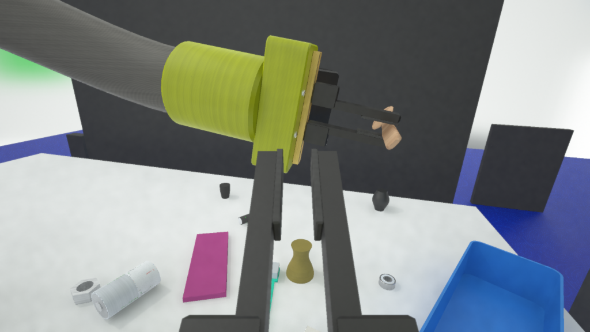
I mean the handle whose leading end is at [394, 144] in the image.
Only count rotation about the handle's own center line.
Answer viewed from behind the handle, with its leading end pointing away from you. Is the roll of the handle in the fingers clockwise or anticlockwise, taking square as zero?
Anticlockwise

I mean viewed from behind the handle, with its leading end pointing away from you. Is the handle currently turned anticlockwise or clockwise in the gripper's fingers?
Anticlockwise

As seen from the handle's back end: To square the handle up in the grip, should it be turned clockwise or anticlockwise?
Clockwise
